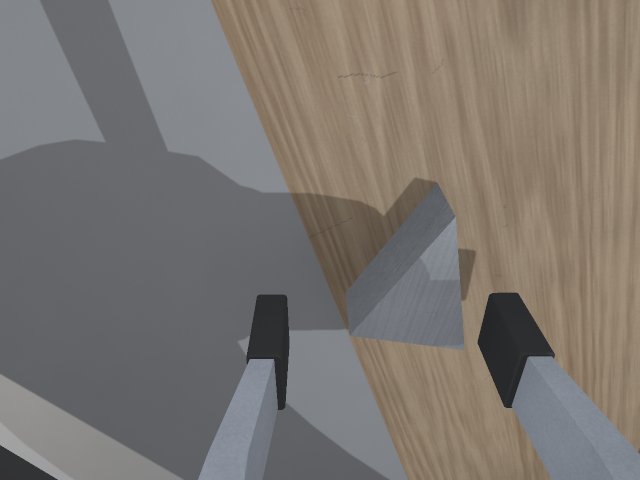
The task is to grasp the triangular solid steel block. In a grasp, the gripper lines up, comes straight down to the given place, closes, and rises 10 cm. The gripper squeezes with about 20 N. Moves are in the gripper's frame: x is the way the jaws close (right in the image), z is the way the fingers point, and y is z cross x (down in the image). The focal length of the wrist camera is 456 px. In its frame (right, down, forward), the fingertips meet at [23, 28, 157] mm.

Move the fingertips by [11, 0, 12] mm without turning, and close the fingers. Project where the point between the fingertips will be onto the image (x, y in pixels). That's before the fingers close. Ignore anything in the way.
[411, 297]

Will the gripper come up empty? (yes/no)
no
